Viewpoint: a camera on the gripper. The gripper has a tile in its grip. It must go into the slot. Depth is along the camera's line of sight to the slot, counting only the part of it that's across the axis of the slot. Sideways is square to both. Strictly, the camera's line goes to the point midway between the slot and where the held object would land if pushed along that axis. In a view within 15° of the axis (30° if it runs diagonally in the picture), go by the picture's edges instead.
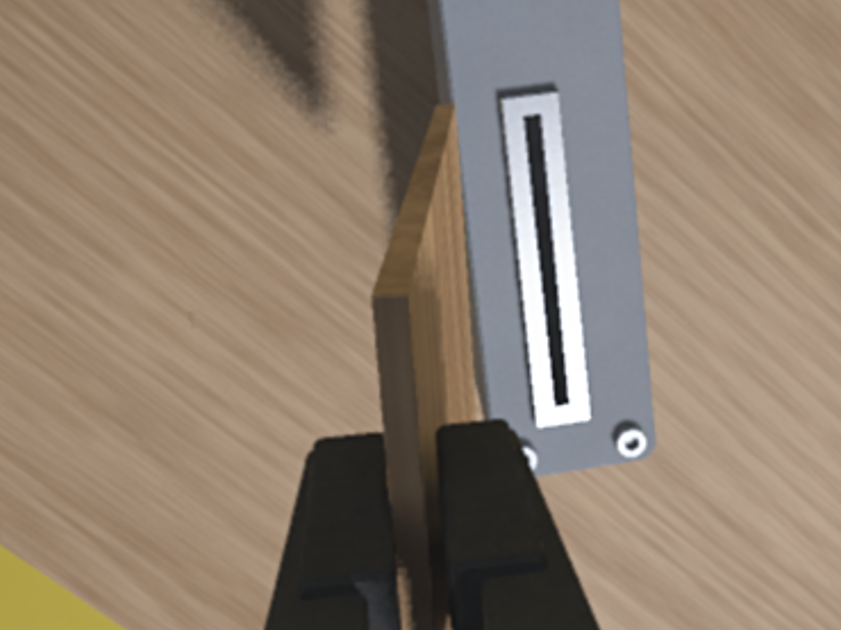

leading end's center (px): [457, 270]
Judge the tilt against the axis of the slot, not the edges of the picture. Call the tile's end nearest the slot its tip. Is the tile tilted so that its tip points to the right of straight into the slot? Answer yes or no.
yes
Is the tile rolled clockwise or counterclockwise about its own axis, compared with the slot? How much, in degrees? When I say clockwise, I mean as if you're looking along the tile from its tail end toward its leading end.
clockwise, 2.9°
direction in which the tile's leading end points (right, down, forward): [0.04, -0.21, 0.98]
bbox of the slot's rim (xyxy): [522, 113, 570, 408]
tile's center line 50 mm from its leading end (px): [438, 419]
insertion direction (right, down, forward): [-0.10, -0.19, 0.98]
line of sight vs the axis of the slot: 22.0°
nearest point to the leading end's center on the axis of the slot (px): [563, 294]
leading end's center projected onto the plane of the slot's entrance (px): [450, 242]
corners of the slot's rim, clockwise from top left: [522, 115], [541, 113], [570, 405], [553, 408]
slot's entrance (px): [547, 265]
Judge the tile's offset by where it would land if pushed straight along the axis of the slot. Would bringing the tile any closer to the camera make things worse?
Yes
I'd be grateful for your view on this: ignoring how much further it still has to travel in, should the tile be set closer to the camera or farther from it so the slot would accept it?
farther
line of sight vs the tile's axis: 21.1°
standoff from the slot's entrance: 15.3 mm
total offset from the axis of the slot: 19.2 mm
